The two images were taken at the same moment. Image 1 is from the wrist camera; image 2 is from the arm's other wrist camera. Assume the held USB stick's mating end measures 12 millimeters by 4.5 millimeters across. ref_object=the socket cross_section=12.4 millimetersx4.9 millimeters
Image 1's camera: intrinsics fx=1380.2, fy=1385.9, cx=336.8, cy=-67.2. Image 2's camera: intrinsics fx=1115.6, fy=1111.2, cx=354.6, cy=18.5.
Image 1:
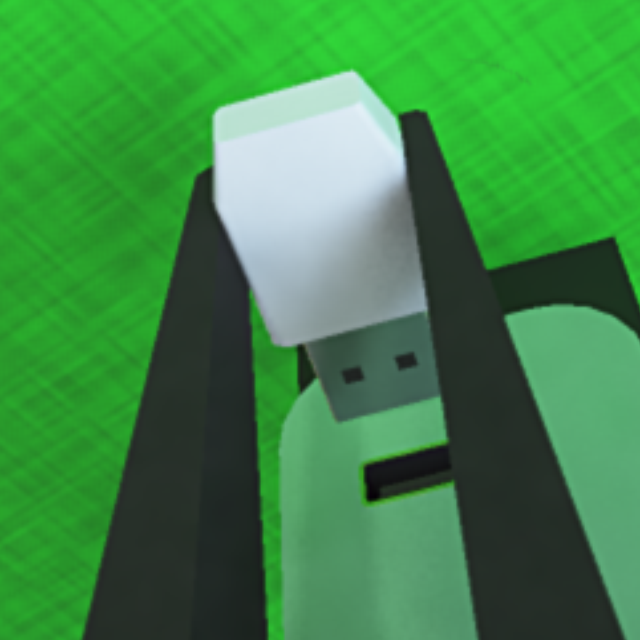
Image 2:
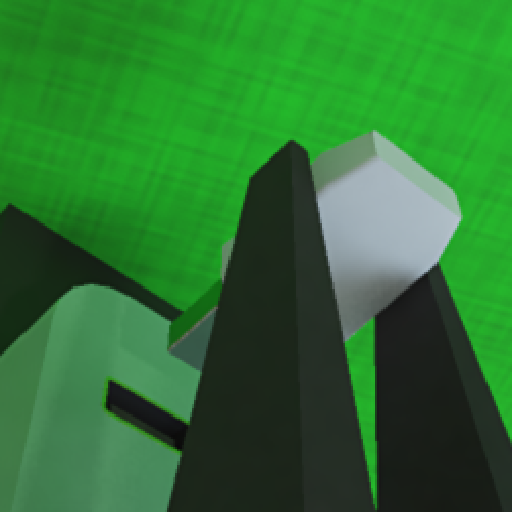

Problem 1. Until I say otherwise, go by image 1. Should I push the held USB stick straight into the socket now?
Yes. It's lined up and straight, so guide it straight in.
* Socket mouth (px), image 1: [423, 469]
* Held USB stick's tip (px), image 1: [393, 392]
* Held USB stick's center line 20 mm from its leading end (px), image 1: [335, 238]
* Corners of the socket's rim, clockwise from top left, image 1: [362, 465], [478, 435], [486, 473], [366, 504]
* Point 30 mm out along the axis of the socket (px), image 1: [340, 247]
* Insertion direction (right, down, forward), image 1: [0.28, 0.85, 0.44]
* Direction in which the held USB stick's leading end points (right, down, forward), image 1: [0.28, 0.85, 0.44]
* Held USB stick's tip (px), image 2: [206, 363]
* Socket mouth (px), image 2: [147, 417]
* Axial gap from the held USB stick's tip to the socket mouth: 11 mm
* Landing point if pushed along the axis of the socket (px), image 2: [147, 416]
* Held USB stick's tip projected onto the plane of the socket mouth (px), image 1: [421, 469]
